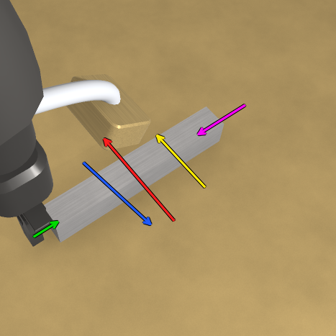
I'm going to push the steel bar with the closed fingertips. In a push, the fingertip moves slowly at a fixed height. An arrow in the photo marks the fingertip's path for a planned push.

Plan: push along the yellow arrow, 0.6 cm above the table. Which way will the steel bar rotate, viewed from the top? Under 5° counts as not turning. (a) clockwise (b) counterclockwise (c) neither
b
